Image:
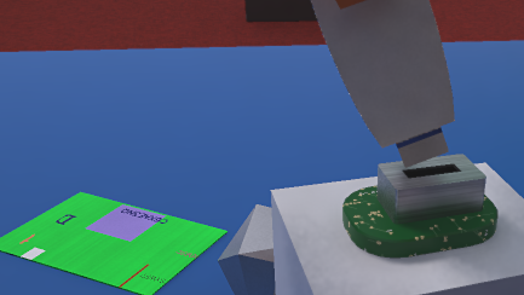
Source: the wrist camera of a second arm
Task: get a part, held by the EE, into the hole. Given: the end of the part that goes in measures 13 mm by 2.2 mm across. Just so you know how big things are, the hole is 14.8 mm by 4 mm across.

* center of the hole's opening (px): x=431, y=170
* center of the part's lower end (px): x=426, y=158
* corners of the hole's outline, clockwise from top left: x=404, y=170, x=453, y=164, x=459, y=170, x=409, y=177
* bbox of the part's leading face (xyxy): [405, 149, 448, 167]
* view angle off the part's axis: 67 degrees
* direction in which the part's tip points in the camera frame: [0.32, 0.85, 0.41]
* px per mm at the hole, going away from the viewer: 1.6
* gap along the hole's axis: 3 mm
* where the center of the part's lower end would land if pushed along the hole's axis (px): x=425, y=167
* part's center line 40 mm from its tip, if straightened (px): x=436, y=15
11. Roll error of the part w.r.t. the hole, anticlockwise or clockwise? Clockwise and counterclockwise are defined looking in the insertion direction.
clockwise
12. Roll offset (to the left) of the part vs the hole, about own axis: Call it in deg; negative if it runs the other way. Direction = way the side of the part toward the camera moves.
+12
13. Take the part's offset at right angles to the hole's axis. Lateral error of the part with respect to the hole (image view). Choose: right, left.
Left
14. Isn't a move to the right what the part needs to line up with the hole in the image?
Yes
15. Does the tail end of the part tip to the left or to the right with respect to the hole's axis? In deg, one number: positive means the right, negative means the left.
-22
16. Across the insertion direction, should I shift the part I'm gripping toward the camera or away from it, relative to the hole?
I should shift it toward the camera.
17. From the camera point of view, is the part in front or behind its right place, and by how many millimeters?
Behind, 2 mm
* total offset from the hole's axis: 3 mm
